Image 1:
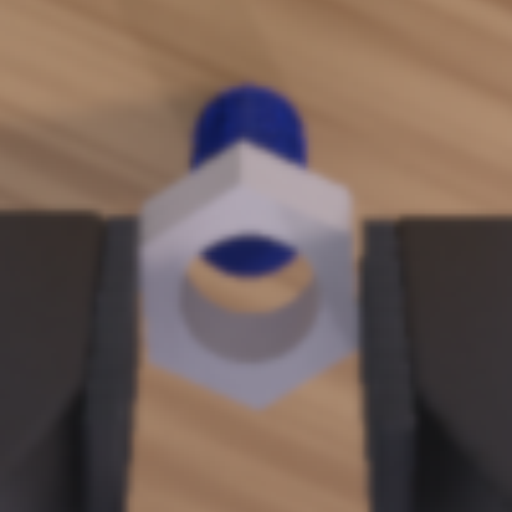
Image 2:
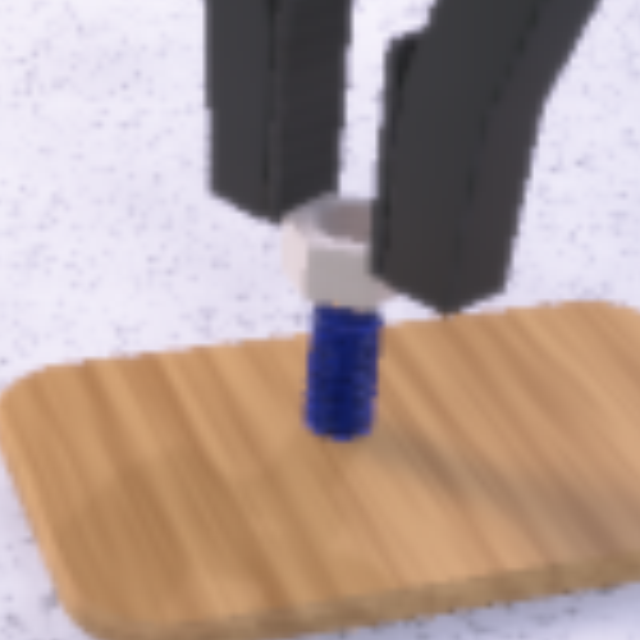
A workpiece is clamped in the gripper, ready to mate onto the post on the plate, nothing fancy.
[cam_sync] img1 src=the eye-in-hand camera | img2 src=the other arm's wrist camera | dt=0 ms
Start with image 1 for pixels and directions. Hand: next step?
It's lined up and straight, so push it straight on.
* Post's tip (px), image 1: (248, 224)
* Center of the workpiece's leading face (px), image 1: (250, 250)
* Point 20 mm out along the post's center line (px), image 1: (246, 372)
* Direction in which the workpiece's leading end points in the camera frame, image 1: [0.01, -0.24, 0.97]
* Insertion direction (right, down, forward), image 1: [0.00, -0.24, 0.97]
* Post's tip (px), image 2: (347, 311)
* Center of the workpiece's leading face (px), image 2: (348, 280)
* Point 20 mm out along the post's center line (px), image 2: (360, 142)
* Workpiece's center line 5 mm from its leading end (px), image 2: (351, 238)
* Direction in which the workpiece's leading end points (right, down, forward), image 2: [-0.05, 0.84, 0.54]
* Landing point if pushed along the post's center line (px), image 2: (345, 311)
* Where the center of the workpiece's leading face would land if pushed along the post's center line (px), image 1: (250, 224)
